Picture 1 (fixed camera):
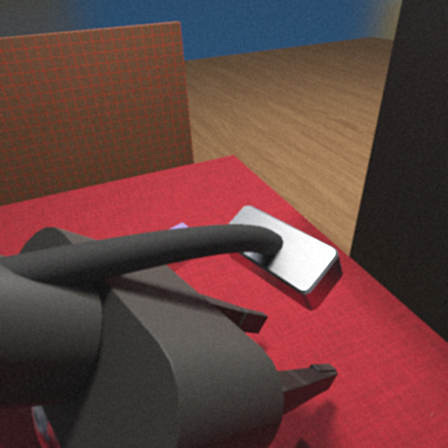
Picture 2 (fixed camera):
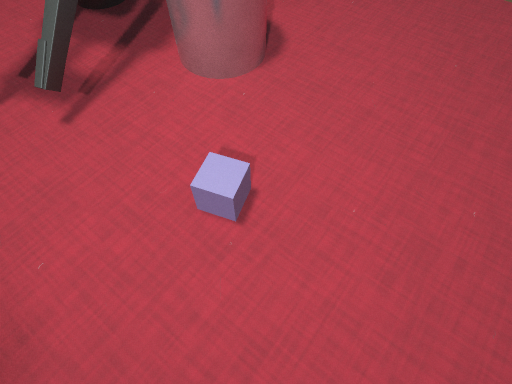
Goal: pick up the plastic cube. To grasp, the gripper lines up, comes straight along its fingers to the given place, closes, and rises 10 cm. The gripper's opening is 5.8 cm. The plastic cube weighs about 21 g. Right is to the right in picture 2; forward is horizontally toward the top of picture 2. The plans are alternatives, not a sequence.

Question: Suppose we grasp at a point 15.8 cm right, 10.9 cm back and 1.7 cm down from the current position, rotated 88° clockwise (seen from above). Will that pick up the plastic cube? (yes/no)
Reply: no

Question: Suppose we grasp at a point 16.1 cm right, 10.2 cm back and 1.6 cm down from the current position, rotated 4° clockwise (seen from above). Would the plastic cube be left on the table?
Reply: No

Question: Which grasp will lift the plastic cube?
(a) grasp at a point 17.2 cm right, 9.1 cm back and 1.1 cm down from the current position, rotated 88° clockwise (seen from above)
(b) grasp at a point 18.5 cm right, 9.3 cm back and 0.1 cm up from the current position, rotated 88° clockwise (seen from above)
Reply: (a)

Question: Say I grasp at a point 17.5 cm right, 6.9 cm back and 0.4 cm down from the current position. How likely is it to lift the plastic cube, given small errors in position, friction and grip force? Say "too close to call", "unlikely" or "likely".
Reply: unlikely

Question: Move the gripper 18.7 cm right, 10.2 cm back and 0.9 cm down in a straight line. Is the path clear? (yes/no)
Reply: no

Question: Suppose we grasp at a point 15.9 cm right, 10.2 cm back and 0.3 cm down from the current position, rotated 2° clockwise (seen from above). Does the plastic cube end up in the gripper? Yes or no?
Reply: Yes
